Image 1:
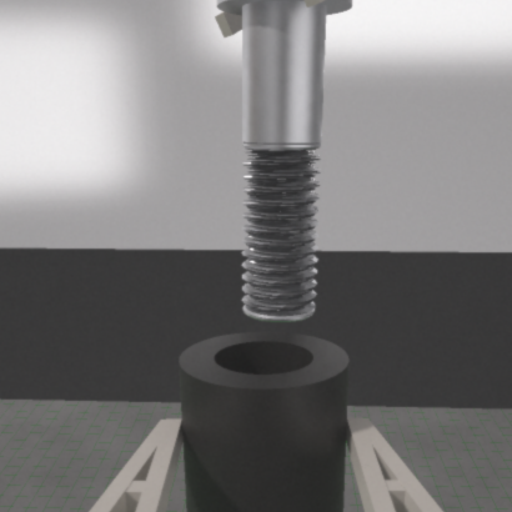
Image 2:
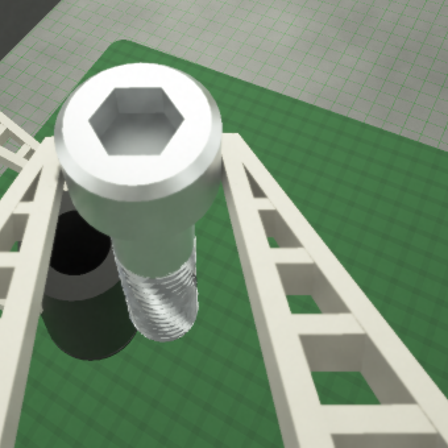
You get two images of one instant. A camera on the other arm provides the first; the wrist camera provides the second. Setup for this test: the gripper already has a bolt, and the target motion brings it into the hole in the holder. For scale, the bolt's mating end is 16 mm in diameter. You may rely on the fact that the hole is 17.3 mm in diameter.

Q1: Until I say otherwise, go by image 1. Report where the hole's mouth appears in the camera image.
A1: [263, 356]
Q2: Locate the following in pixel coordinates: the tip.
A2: [278, 311]
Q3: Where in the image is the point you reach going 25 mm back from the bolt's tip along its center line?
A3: [280, 193]
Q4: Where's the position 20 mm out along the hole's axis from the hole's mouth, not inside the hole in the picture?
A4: [262, 241]
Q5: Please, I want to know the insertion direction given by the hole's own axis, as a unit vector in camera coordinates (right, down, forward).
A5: [0.01, 0.95, 0.30]
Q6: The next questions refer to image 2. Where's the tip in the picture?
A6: [163, 307]
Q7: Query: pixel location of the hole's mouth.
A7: [76, 241]
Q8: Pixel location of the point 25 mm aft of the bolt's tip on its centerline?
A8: [156, 259]
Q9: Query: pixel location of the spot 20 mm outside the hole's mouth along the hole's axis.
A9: [66, 201]
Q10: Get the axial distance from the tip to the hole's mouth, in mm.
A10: 0.8
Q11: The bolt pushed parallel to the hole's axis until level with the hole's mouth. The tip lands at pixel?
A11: [163, 308]
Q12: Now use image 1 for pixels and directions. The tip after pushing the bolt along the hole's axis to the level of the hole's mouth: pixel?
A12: [278, 315]
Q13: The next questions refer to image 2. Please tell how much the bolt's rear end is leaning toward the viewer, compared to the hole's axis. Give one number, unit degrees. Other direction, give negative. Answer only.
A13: -0.7
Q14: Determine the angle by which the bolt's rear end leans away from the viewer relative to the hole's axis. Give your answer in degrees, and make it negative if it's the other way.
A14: 0.7
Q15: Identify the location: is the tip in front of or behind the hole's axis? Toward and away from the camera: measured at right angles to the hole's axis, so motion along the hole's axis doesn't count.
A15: in front
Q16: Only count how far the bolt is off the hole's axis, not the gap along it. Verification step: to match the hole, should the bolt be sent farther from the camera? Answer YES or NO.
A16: YES
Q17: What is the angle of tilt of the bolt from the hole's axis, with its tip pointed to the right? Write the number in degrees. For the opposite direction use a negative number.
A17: 2.2
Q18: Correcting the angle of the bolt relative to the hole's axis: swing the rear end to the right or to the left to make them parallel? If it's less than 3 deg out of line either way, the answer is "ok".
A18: ok
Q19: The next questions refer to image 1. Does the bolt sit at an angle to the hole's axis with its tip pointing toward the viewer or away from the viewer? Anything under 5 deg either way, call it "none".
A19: none
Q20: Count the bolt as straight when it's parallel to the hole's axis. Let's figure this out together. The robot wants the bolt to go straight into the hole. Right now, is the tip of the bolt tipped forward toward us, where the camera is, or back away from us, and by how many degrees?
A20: Back away from us, 2.1 degrees.
